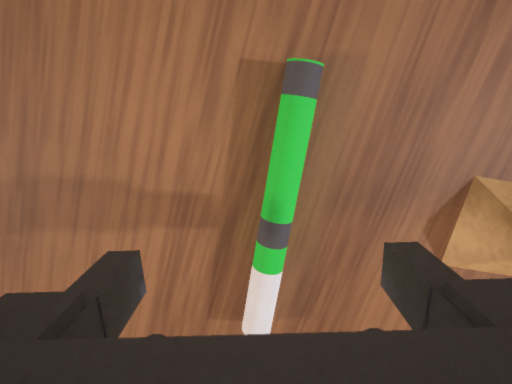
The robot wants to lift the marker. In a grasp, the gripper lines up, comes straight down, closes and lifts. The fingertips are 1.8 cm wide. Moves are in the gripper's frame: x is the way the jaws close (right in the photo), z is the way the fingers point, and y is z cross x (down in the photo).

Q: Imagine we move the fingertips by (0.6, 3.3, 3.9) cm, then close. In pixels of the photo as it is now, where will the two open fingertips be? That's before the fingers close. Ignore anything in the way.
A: (191, 285) and (356, 280)

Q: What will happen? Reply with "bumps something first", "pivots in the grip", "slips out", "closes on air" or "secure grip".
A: secure grip

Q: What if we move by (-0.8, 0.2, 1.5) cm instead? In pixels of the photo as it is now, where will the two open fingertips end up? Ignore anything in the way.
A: (138, 256) and (347, 249)

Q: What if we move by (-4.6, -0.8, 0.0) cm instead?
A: (16, 254) and (257, 247)

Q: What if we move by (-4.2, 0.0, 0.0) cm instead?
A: (32, 274) and (269, 267)
